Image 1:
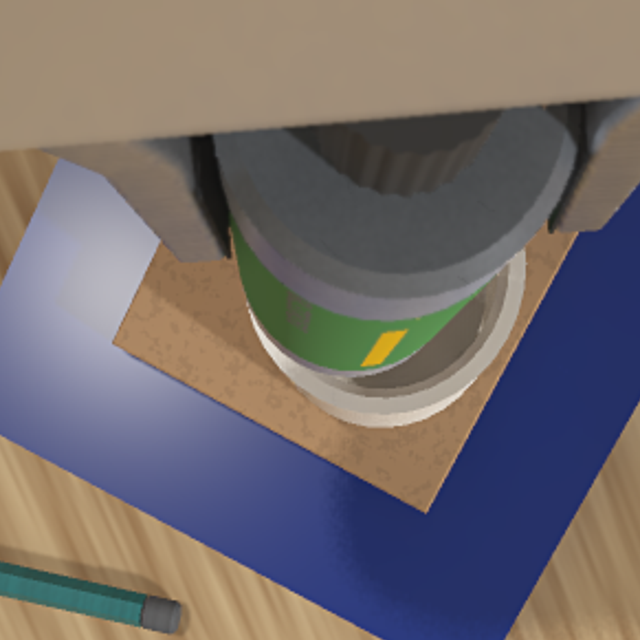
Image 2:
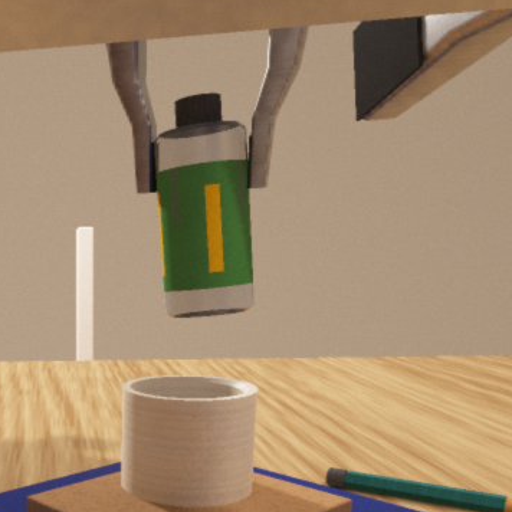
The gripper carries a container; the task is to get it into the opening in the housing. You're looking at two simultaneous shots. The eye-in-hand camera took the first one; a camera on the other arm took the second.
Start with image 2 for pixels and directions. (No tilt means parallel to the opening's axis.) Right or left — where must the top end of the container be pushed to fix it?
It must be pushed to the right.
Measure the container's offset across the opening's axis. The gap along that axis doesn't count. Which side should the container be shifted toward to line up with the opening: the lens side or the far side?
the lens side
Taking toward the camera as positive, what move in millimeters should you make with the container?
5 mm
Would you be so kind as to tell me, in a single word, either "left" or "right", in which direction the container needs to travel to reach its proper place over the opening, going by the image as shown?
left
